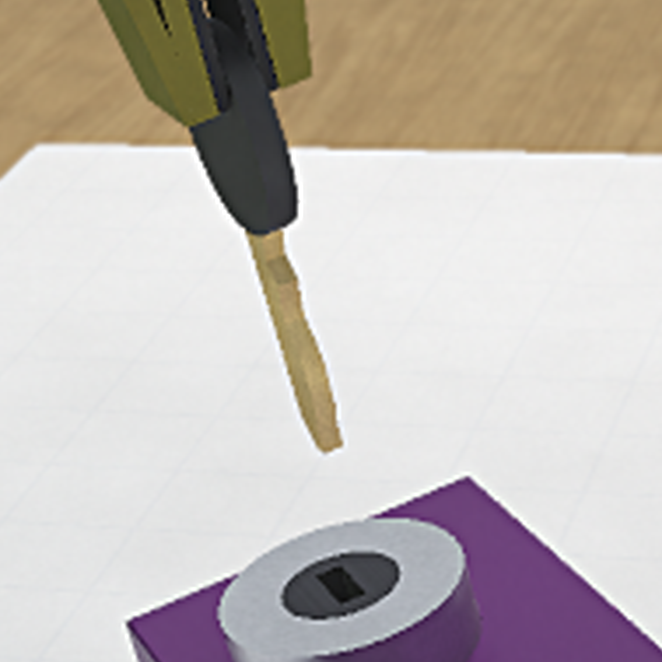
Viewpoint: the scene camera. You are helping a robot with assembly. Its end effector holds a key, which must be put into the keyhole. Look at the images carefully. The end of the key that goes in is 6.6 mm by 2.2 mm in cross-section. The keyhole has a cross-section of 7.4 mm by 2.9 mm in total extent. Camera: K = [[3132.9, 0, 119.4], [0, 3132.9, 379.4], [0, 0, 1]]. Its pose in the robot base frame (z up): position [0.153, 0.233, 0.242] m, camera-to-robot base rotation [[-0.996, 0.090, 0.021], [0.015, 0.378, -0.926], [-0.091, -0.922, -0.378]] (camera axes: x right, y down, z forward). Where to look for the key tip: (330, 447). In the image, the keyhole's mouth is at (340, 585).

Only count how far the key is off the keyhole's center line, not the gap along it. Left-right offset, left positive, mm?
-2.9 mm

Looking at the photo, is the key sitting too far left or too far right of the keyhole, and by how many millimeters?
Too far right, 2.9 mm

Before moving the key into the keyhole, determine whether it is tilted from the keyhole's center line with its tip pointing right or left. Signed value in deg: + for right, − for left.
0.6

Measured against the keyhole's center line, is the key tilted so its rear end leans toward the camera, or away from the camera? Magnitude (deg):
away, 5.7°

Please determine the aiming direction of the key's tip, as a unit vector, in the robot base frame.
[-0.20, 0.04, -0.98]

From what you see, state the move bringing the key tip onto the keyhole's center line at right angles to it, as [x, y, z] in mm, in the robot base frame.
[2.9, -0.8, -0.5]

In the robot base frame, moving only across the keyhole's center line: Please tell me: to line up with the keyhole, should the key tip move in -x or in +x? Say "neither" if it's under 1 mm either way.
+x

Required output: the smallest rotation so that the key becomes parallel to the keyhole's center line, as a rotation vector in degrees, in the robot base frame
[-6, -1, 1]
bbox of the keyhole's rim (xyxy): [314, 565, 366, 605]
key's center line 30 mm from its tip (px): (247, 172)
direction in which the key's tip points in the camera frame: [0.29, 0.90, 0.33]
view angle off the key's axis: 68.6°
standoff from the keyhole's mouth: 16.0 mm
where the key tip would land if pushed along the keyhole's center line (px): (369, 581)
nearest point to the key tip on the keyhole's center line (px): (301, 452)
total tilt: 5.7°
